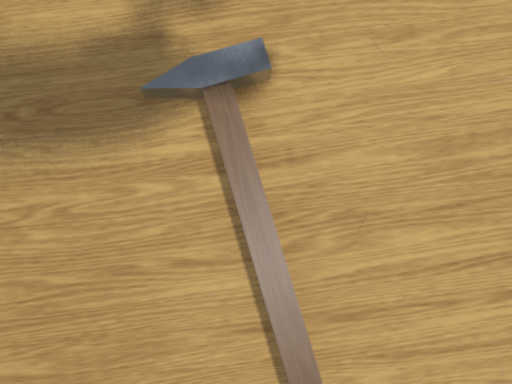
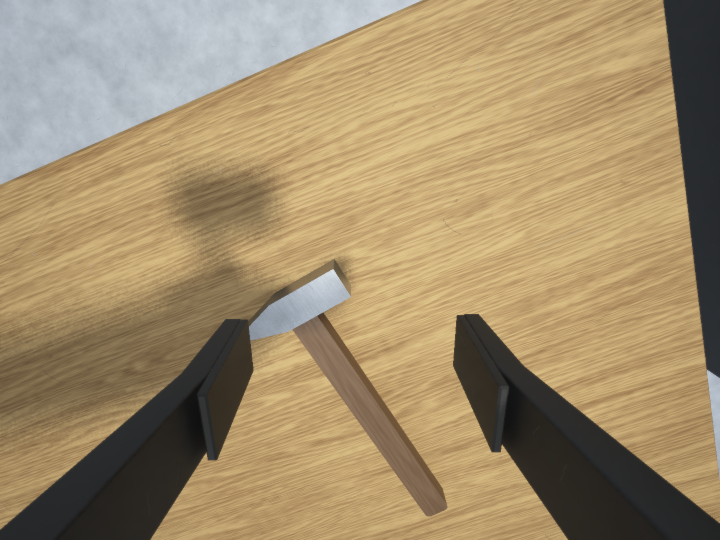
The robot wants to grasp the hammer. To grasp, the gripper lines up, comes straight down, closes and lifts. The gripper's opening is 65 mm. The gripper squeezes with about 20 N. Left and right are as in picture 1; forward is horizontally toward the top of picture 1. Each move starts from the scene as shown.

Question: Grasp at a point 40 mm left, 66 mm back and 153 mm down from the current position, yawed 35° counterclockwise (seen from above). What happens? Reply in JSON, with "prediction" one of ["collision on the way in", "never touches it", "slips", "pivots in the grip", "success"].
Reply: {"prediction": "success"}

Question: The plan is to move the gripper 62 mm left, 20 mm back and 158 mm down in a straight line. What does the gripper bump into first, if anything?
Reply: The hammer

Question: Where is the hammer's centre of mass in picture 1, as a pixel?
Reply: [222, 93]

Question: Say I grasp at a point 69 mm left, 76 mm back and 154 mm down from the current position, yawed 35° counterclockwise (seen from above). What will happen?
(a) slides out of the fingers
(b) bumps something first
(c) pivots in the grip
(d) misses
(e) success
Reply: b

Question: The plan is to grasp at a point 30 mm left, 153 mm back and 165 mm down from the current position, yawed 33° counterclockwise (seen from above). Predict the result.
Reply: A finger hits the table on the way in.

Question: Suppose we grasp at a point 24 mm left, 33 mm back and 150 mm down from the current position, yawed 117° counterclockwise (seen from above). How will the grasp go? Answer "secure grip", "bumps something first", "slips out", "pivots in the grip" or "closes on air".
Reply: secure grip

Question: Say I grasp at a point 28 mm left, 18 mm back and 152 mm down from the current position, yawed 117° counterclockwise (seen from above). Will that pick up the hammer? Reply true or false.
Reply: true
